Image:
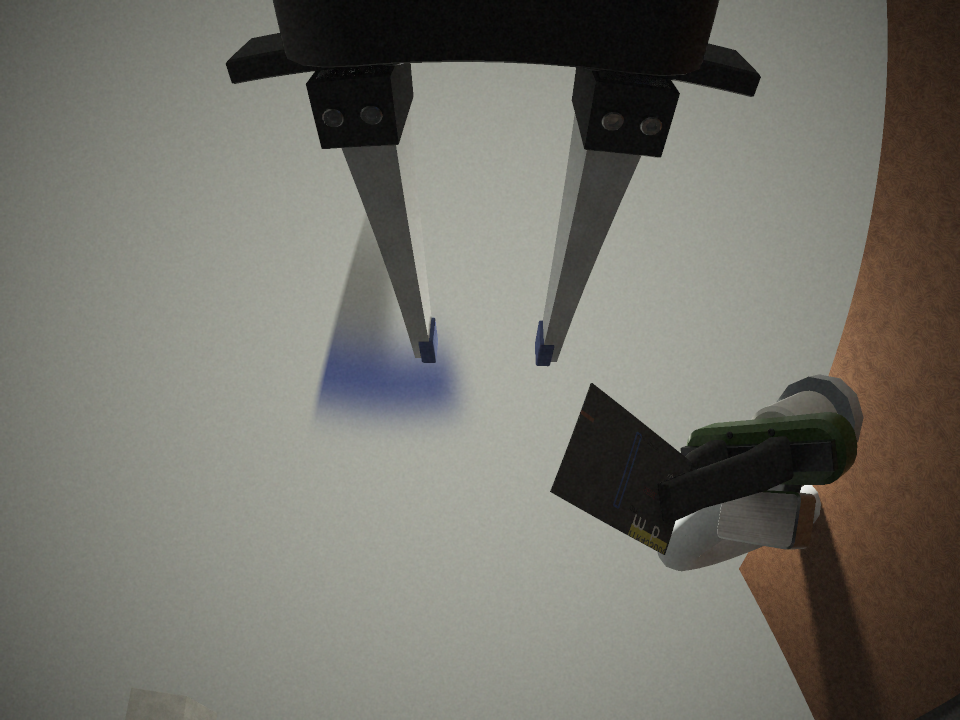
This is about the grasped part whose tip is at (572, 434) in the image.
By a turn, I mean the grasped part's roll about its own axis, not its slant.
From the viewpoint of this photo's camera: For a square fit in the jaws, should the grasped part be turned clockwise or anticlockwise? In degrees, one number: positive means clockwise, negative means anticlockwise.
+6.0
